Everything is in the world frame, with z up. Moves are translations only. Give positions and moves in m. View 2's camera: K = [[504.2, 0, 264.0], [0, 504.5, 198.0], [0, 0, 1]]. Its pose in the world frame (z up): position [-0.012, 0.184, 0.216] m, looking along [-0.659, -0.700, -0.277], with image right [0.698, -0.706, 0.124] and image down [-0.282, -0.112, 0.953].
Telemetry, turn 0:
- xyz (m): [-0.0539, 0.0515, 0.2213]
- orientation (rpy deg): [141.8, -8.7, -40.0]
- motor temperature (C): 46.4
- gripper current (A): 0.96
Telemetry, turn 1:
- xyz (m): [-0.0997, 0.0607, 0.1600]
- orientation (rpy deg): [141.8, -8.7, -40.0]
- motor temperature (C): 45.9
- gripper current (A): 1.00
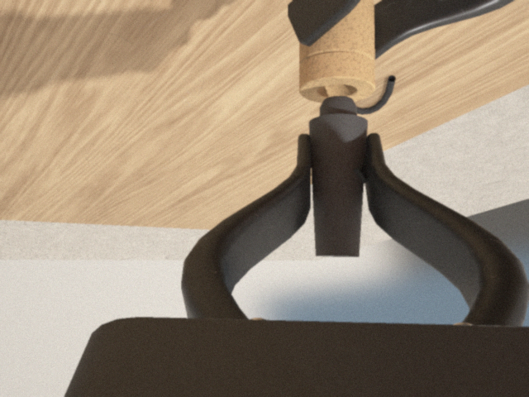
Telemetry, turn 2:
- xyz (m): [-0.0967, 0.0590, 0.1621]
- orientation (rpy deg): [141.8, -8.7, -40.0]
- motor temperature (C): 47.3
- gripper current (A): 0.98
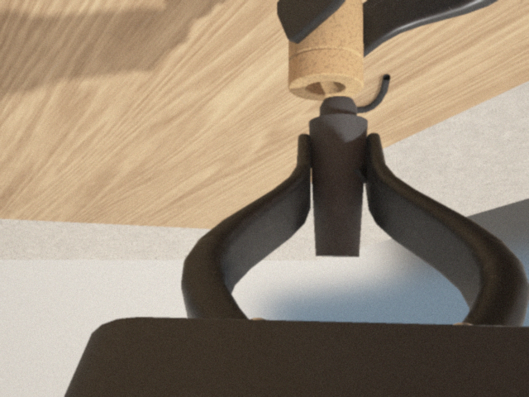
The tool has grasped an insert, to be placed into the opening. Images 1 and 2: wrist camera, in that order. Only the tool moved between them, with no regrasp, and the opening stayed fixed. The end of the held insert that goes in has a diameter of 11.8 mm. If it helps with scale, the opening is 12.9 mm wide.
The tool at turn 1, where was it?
[-0.0997, 0.0607, 0.1600]
